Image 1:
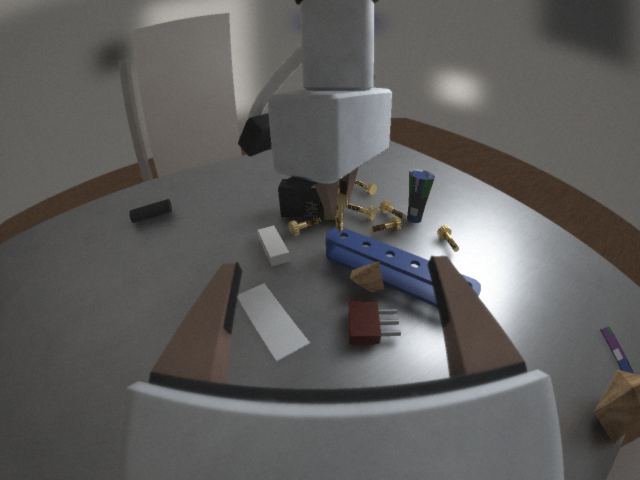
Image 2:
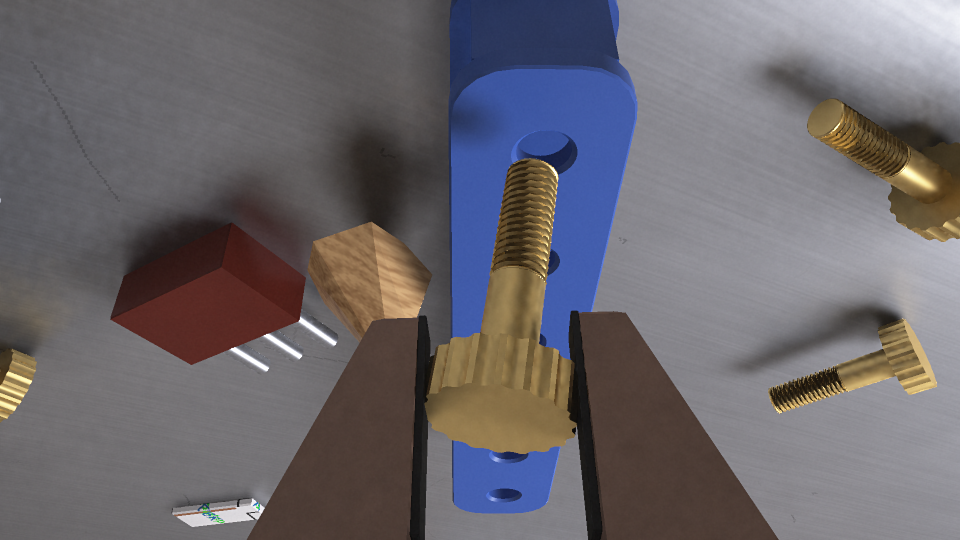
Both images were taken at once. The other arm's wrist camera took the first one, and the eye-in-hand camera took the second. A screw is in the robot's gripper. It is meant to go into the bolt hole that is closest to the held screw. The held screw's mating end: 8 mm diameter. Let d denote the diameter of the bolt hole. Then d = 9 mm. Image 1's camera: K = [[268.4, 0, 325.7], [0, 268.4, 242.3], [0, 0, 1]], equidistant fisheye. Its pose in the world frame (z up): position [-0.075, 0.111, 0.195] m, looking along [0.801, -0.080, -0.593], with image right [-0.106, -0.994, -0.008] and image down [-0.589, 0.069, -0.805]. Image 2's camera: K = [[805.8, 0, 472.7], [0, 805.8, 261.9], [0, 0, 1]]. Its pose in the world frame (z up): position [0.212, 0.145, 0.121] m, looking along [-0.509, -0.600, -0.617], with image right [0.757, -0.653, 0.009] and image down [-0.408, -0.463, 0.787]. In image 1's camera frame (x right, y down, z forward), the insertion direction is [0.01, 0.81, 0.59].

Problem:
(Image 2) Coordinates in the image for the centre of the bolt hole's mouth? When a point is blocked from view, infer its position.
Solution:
(544, 154)
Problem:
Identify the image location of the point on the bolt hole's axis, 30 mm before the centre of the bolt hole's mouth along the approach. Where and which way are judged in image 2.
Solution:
(558, 308)
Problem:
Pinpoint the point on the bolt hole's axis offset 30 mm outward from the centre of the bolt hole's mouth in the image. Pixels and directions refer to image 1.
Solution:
(344, 211)
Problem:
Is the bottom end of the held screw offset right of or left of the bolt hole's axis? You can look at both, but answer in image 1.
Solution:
left
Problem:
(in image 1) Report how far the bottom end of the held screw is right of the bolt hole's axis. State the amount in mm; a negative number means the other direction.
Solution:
-4.3
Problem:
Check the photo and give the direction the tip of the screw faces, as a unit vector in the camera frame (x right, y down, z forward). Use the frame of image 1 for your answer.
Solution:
[0.06, 0.70, 0.71]
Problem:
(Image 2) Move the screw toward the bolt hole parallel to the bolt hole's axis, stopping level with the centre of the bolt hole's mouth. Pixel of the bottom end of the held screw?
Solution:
(529, 138)
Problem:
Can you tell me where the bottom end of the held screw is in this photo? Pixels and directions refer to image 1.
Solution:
(339, 229)
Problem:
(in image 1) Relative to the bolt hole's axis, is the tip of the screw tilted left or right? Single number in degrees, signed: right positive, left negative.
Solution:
+3
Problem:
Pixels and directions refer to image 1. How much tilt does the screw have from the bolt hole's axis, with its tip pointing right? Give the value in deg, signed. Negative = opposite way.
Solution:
+3
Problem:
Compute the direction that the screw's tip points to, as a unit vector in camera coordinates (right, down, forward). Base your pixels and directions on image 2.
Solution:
[0.15, -0.80, 0.58]
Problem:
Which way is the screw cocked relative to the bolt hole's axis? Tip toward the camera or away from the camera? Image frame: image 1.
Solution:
away
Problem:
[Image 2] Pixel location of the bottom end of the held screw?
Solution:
(532, 174)
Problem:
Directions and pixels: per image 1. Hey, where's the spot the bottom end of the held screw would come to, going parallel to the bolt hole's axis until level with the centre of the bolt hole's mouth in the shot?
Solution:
(339, 235)
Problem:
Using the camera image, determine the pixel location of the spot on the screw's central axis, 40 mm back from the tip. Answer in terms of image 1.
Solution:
(338, 199)
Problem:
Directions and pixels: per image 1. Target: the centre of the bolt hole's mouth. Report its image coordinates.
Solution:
(343, 235)
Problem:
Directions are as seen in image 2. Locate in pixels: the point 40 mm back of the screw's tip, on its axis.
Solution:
(498, 417)
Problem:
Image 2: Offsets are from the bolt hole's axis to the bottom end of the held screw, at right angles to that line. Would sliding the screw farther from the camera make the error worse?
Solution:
No
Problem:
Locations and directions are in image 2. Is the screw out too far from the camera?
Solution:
No
